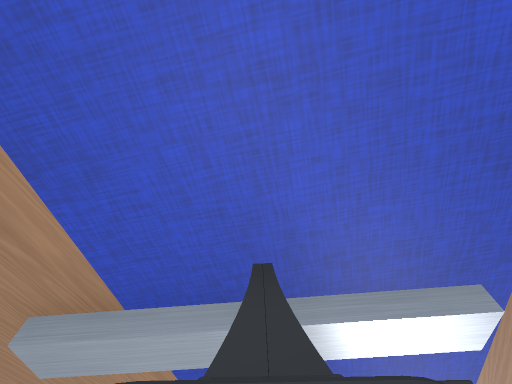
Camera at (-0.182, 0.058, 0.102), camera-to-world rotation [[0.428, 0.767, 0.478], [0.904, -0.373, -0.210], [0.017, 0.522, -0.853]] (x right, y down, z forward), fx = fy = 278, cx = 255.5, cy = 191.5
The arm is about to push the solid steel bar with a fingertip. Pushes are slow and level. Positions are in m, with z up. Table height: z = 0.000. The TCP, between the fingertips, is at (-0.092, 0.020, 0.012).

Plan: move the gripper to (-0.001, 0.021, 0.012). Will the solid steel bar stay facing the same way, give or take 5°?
No.

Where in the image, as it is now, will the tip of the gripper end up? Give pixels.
(326, 364)

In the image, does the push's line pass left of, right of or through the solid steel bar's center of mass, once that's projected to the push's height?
Right of it
